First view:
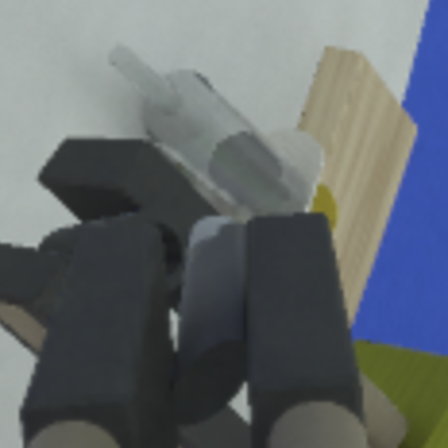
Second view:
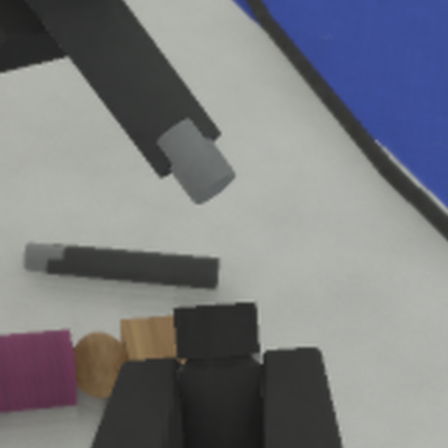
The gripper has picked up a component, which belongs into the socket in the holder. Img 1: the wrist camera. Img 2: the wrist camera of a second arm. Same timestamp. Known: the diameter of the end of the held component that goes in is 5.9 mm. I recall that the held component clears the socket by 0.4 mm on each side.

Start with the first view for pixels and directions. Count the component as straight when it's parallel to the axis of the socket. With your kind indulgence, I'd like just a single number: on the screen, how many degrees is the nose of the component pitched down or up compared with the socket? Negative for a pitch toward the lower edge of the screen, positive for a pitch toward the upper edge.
+16°
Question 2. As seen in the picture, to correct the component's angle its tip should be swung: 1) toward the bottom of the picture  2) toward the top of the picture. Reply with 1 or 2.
1
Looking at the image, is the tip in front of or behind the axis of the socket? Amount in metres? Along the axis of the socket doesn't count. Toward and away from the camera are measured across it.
Behind, 0.0016 m
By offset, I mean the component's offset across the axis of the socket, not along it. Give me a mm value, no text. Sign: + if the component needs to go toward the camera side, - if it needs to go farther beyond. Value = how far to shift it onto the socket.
1.6
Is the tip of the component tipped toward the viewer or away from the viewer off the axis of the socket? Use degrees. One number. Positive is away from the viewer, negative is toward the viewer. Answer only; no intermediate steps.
29
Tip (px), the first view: (217, 241)
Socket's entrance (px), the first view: (154, 251)
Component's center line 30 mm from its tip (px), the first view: (212, 341)
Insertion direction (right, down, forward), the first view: [-0.47, 0.05, 0.88]
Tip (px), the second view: (215, 189)
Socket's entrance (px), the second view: (214, 304)
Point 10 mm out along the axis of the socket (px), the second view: (207, 216)
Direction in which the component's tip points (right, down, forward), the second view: [0.60, 0.80, -0.05]
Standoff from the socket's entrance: 0.0129 m
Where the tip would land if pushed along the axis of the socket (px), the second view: (224, 303)
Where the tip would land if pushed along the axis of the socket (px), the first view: (167, 249)
